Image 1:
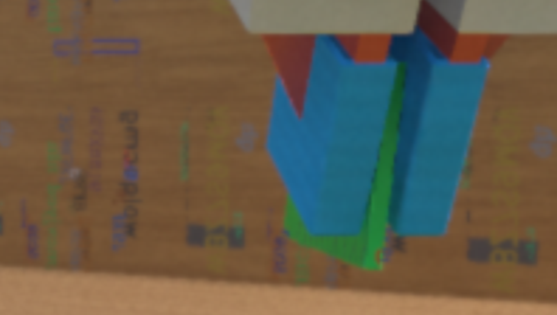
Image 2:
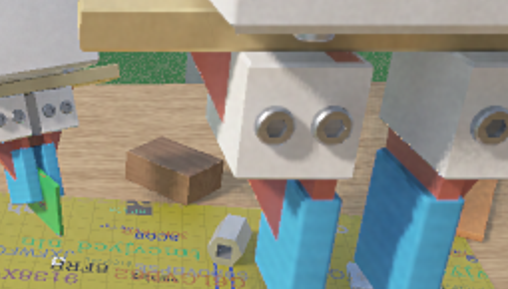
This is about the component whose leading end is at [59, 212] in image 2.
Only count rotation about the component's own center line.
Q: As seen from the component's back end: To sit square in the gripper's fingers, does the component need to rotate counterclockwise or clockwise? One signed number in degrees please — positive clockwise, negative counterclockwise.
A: -6
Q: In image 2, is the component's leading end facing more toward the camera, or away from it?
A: toward
